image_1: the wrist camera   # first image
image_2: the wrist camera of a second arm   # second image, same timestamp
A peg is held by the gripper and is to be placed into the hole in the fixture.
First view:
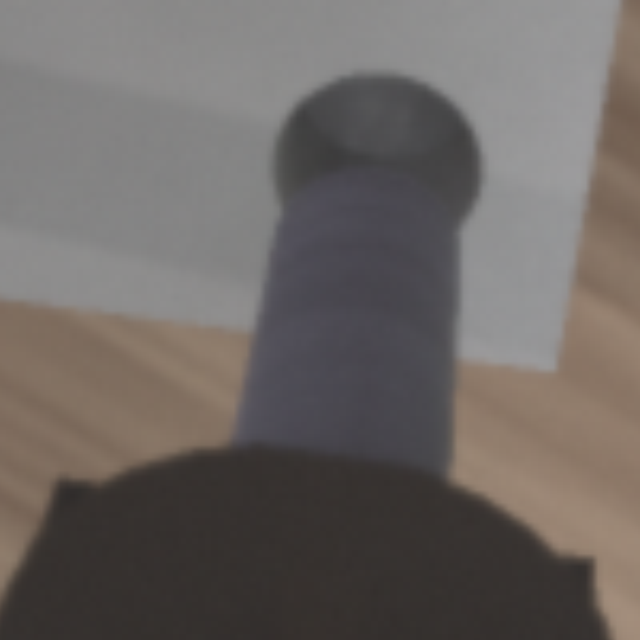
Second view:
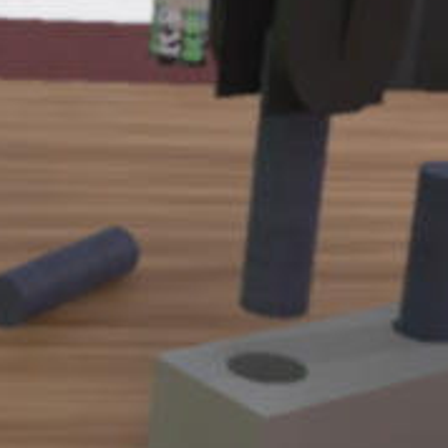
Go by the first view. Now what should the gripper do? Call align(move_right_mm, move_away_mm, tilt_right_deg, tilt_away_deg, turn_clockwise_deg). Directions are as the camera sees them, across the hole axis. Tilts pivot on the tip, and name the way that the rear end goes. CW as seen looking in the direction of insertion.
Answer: align(0.0, 0.0, 0, 0, 0)
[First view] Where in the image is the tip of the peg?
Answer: (366, 254)
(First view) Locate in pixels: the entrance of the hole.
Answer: (377, 169)
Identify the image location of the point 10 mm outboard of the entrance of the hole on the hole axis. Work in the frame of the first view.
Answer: (366, 256)
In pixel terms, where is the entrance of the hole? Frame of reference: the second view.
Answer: (267, 367)
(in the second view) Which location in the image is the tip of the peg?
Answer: (273, 306)
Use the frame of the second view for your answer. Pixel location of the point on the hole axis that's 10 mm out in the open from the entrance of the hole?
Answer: (274, 304)
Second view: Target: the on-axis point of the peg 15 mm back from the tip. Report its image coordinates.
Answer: (284, 208)
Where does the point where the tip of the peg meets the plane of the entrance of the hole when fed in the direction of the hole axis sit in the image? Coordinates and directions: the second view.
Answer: (267, 367)
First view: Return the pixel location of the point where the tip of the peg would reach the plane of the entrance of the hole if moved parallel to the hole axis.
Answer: (377, 169)
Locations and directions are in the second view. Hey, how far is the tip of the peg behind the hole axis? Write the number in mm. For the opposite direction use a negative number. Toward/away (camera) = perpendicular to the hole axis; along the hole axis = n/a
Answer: 0.0
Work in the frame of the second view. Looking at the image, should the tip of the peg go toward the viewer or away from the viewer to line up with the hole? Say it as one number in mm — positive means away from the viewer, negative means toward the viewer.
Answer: 0.0
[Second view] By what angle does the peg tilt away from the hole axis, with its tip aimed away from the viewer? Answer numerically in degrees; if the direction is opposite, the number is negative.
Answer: 0
